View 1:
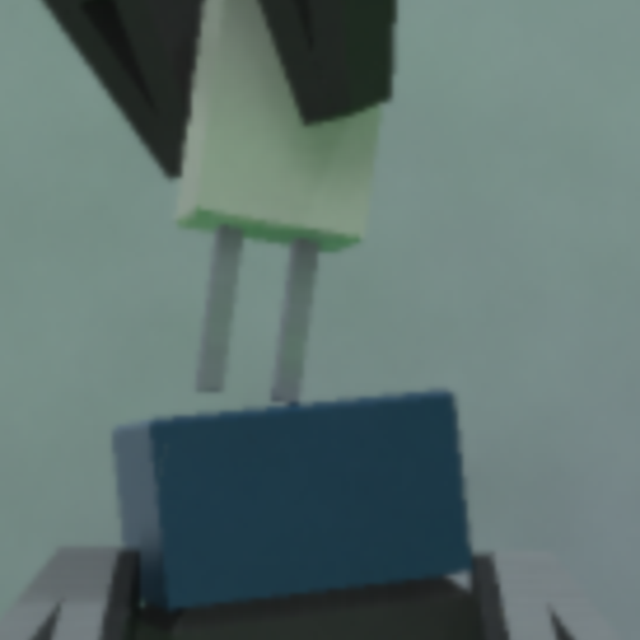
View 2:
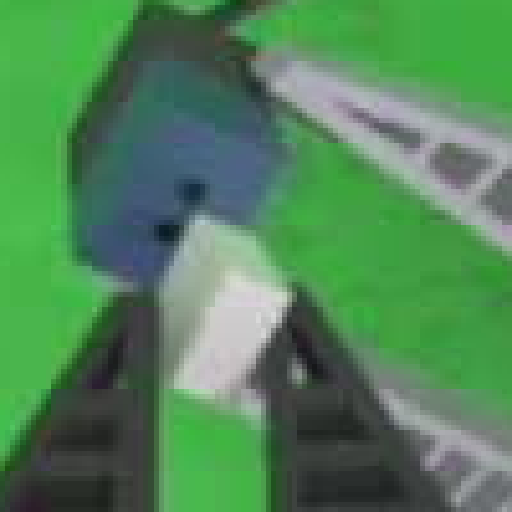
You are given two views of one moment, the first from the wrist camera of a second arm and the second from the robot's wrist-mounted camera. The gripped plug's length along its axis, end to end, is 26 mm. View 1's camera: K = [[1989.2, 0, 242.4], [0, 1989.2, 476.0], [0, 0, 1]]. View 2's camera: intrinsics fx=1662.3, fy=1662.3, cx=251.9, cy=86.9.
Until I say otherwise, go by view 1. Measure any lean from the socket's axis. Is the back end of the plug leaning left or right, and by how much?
Right, 13°

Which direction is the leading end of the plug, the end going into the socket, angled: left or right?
left

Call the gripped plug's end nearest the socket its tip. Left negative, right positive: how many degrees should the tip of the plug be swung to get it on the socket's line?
13°

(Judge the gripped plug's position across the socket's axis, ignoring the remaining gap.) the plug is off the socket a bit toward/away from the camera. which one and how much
toward, 2 mm

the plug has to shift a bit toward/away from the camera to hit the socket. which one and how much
away, 2 mm

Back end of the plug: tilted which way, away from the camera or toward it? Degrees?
Away from the camera, 4°

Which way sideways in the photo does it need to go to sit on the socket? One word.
right

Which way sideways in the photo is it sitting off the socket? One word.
left
